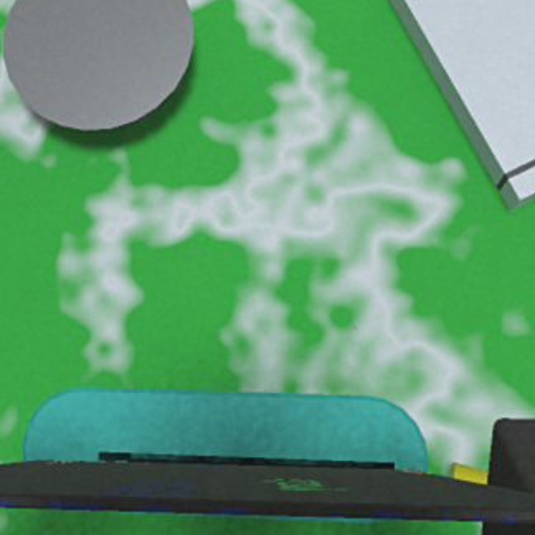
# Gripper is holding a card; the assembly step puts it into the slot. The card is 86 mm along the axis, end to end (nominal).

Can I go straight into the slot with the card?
Not yet. Swing the card's back end 4 degrees to the left, pivoting on its leading end. Then push it straight in.
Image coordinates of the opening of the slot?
(244, 461)
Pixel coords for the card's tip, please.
(224, 468)
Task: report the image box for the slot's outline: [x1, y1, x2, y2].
[101, 451, 390, 471]
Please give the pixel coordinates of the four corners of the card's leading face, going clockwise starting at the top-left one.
(49, 460), (402, 469), (403, 476), (48, 466)
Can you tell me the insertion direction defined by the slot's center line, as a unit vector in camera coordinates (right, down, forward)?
[0.10, 0.27, 0.96]
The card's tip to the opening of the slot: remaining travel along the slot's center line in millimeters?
Hard to tell when looking along the axis: probably 30 to 51 mm. A side view would settle it.
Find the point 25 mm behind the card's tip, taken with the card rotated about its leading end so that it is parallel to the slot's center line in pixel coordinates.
(206, 473)
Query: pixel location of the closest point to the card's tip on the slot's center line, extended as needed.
(223, 467)
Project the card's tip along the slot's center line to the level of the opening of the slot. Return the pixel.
(245, 462)
